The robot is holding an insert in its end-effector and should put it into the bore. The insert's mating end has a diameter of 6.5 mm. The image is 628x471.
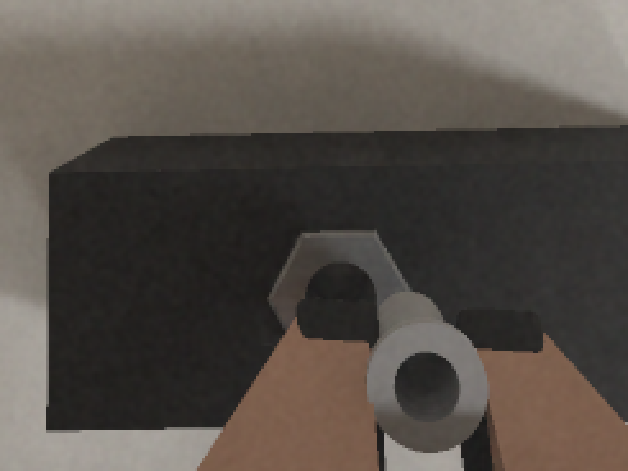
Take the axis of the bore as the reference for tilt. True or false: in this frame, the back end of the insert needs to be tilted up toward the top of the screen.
False
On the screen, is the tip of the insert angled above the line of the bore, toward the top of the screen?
No
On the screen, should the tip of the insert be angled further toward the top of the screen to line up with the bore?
Yes
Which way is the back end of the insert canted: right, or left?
It's canted left.
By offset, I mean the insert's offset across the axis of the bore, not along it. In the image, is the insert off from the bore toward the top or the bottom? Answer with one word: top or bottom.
bottom
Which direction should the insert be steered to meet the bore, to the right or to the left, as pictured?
It should be steered to the left.
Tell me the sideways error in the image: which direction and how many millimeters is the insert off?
Right, 6.0 mm
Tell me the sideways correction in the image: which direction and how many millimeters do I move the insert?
Left, 6.0 mm
